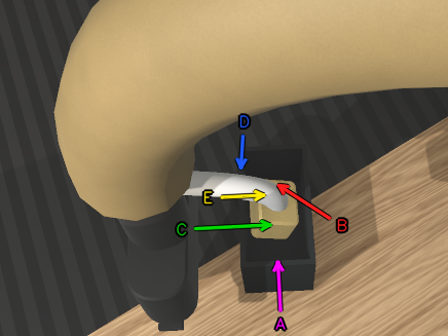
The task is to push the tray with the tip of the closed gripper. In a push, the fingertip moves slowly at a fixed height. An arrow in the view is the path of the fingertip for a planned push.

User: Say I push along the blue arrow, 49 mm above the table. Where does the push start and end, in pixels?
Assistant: From [242, 135] to [240, 167]

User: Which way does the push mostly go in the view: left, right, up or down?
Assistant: down

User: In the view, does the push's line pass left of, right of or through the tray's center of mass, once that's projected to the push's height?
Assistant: Left of it

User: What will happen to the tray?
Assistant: It slides, and turns counterclockwise by about 10° (seen from above).
